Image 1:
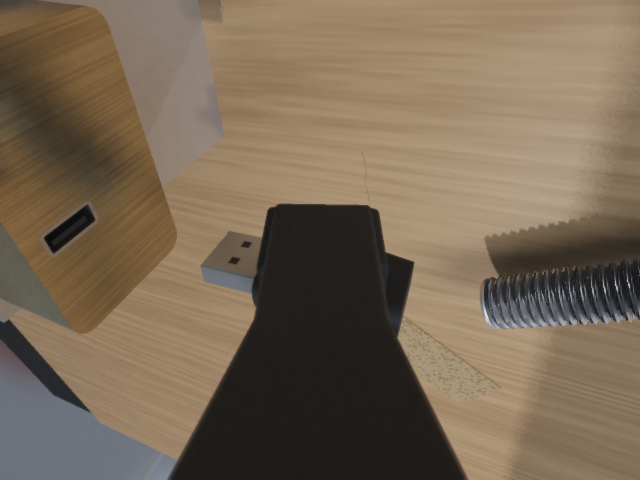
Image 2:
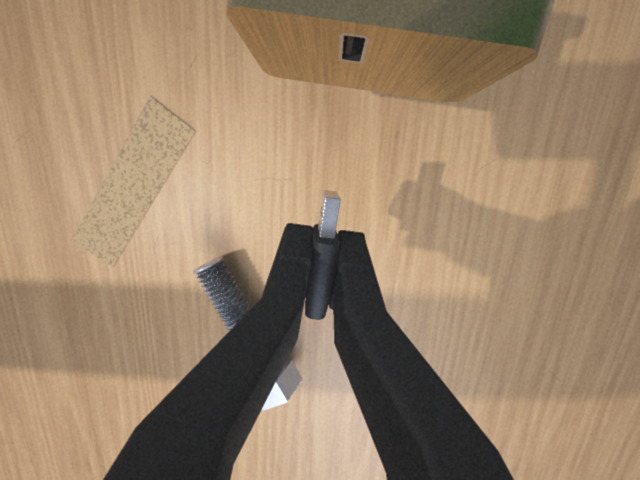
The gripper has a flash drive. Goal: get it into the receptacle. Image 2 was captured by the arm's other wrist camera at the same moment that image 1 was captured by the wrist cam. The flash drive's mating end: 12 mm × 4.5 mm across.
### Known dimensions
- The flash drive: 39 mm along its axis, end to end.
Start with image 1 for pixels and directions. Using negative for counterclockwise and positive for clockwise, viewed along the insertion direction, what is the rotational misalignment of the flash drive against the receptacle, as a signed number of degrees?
+5°
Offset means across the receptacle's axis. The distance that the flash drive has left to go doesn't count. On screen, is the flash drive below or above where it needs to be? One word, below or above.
above
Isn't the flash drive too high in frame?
Yes
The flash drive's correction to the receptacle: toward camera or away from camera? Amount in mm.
Toward camera, 2.8 mm.
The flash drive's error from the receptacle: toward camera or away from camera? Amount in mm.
Away from camera, 2.8 mm.
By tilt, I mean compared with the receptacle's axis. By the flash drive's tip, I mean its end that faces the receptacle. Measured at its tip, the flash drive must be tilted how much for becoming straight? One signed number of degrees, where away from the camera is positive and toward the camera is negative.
+3°
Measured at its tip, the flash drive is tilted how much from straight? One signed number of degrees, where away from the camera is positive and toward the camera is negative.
-3°
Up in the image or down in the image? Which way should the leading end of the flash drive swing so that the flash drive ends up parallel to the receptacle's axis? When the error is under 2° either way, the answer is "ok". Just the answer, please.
Up
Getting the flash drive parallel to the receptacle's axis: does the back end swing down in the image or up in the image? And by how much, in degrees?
5° down
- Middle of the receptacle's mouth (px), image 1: (70, 228)
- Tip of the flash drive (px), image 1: (216, 255)
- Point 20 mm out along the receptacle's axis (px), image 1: (141, 252)
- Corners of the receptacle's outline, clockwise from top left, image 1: (42, 237), (87, 203), (95, 220), (53, 254)
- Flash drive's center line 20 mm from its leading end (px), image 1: (308, 276)
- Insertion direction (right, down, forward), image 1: [-0.91, -0.26, 0.32]
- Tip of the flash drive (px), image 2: (331, 193)
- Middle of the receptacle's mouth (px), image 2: (352, 49)
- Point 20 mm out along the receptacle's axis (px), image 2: (339, 136)
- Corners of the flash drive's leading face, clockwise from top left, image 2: (323, 189), (337, 191), (341, 198), (325, 196)
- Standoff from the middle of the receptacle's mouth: 35.4 mm
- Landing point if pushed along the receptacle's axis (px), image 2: (352, 58)
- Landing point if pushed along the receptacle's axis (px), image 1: (87, 214)
